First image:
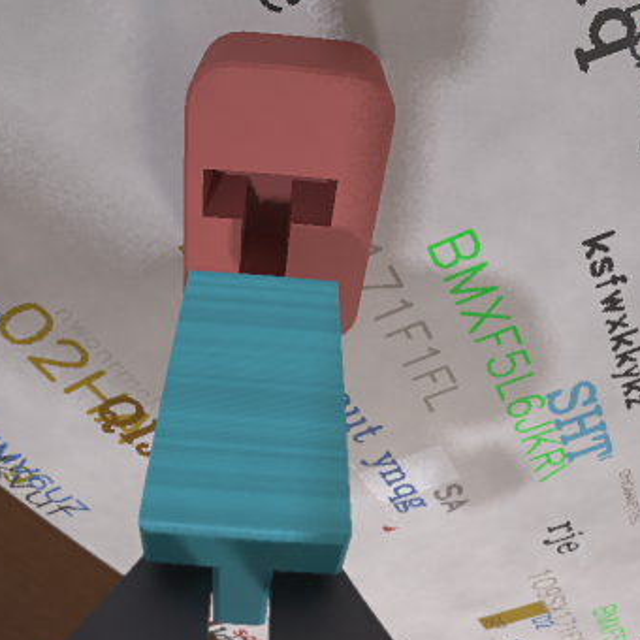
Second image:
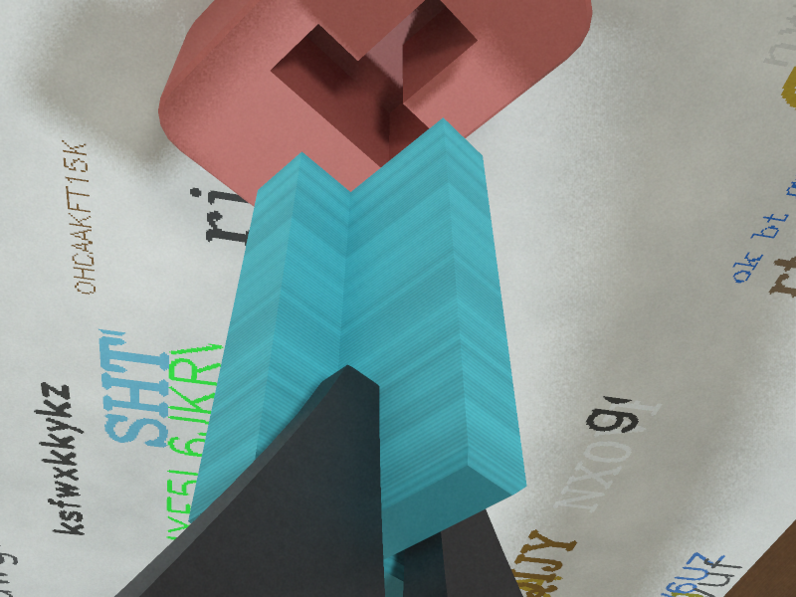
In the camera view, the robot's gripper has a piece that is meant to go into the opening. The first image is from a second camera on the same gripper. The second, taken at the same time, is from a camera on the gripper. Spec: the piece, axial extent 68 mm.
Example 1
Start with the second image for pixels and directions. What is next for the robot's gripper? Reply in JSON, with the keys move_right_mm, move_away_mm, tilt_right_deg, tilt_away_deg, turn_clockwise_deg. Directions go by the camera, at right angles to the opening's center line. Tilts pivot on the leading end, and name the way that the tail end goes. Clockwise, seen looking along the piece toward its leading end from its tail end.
{"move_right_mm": -0.3, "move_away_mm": 1.0, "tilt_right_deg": 0, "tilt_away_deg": 0, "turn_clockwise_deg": 0}

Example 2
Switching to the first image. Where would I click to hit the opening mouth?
(265, 230)

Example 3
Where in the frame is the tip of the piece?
(259, 329)

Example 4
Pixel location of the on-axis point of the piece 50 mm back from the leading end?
(246, 502)

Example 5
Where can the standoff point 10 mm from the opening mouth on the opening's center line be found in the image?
(264, 249)

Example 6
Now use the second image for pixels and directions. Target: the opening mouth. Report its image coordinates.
(391, 73)

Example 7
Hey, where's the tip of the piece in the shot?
(391, 188)

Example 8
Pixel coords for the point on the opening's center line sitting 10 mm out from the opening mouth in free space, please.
(390, 97)

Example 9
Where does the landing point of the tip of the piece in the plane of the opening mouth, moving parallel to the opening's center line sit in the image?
(392, 69)

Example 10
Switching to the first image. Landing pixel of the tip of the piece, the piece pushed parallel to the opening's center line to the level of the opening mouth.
(267, 233)
